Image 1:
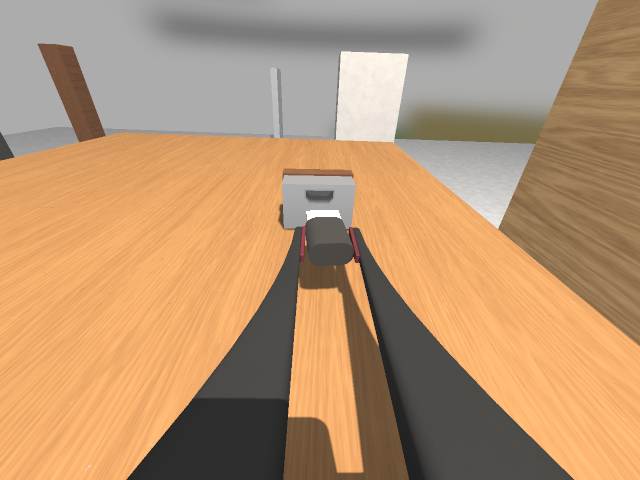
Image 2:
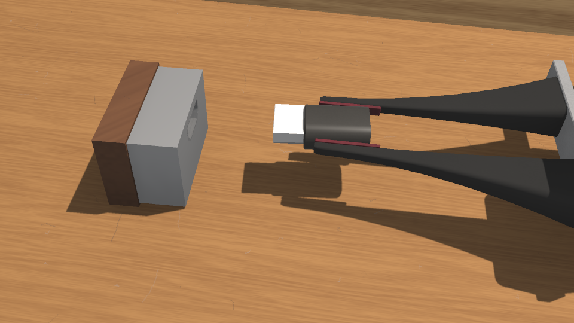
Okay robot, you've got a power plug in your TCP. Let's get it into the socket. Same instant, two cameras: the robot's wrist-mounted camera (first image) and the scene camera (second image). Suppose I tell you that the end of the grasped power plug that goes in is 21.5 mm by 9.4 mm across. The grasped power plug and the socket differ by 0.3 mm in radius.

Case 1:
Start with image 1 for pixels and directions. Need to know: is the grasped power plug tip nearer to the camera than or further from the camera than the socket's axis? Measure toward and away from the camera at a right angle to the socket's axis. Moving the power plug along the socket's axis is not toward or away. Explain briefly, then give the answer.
Image 1: tip at (322, 216), socket at (319, 196)
Image 2: tip at (273, 125), socket at (193, 121)
Let g be the gap along the axis, d the offset away from image 1's camera, and s the offset to the right in image 1
s ≈ 0.3 mm
In image 1 it looks 13.6 mm out along the axis: 0.37 g + 0.93 d = 13.6
In image 2 it looks 39.1 mm out along the axis: 0.98 g + 0.16 d + 0.14 s = 39.1
Solving: g = 40.1 mm, d = -1.3 mm
Answer: nearer
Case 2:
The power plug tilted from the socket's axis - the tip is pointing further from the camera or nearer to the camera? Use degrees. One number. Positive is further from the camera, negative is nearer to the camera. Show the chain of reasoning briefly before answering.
If it were straight, the power plug would be seen about 26° from end-on
It's seen about 27° from end-on
Its rear end leans 27 - 26 = 1° further from the camera, so its tip points nearer to the camera
Answer: -1
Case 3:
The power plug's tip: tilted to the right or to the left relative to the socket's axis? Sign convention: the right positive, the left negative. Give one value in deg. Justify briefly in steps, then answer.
Tip at (322, 216)
30 mm back along its center line: (327, 239)
If it were straight, that would be at (324, 239)
The difference has a component of 3.2 px to the right
At about 1.72 px/mm, that's 3.2 / 1.72 = 1.9 mm
Its rear end leans asin(1.9 / 30) = 4° that way, so its tip points to the left
Answer: -4
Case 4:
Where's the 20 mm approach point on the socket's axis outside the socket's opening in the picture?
(320, 206)
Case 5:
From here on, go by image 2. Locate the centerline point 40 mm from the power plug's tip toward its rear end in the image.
(355, 128)
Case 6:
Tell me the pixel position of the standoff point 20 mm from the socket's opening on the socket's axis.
(233, 124)
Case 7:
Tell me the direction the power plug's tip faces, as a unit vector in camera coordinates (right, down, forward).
[-1.00, -0.04, 0.01]
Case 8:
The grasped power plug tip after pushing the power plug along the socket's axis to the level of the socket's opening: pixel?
(192, 118)
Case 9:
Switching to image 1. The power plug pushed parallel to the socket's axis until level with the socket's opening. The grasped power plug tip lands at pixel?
(319, 195)
